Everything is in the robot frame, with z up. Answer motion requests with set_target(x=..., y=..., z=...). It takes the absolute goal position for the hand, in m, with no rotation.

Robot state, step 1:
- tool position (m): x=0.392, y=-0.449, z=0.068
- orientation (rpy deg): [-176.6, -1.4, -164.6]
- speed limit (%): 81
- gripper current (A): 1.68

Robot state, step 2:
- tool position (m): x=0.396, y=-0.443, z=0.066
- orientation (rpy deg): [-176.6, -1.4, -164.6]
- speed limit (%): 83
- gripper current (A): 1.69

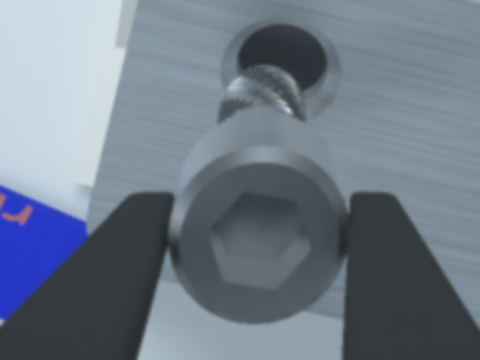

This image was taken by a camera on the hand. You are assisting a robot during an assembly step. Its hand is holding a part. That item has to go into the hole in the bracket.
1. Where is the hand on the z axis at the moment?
0.066 m
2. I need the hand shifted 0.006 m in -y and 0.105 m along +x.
set_target(x=0.501, y=-0.449, z=0.066)
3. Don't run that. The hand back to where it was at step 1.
set_target(x=0.392, y=-0.449, z=0.068)
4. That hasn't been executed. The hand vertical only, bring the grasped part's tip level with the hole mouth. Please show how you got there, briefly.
Now at x=0.396, y=-0.443, z=0.066
Move by x=0.000, y=0.000, z=-0.003
x: 0.396 + 0.000 = 0.396
y: -0.443 + 0.000 = -0.443
z: 0.066 - 0.003 = 0.063
So: set_target(x=0.396, y=-0.443, z=0.063)
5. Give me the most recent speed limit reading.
83%
